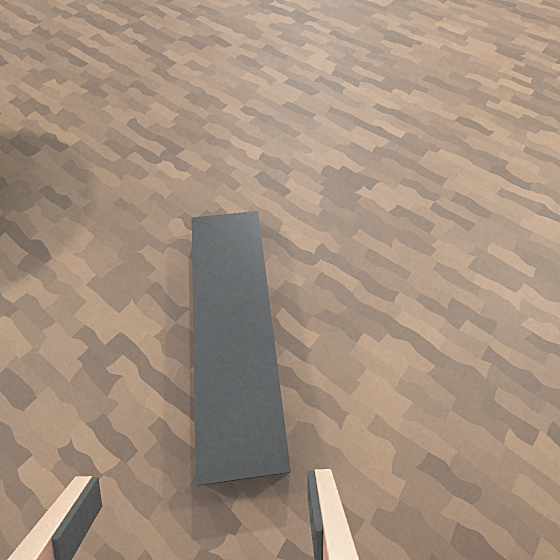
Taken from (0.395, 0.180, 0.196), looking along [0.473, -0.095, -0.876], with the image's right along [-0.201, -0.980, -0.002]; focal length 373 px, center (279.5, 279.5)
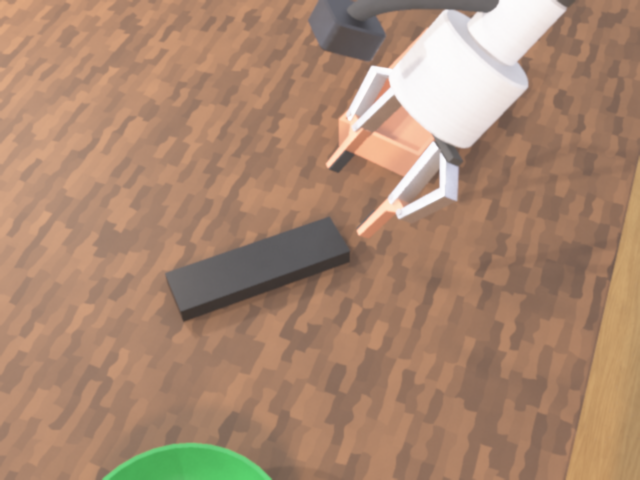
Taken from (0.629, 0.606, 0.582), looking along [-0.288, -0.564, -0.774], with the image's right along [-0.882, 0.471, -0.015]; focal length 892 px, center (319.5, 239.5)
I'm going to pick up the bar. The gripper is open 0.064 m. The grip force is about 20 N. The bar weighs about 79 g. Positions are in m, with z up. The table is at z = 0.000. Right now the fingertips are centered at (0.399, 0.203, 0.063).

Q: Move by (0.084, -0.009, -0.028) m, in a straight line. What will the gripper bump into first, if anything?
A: Nothing

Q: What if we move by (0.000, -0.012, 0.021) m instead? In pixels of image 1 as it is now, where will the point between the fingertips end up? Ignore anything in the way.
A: (235, 478)
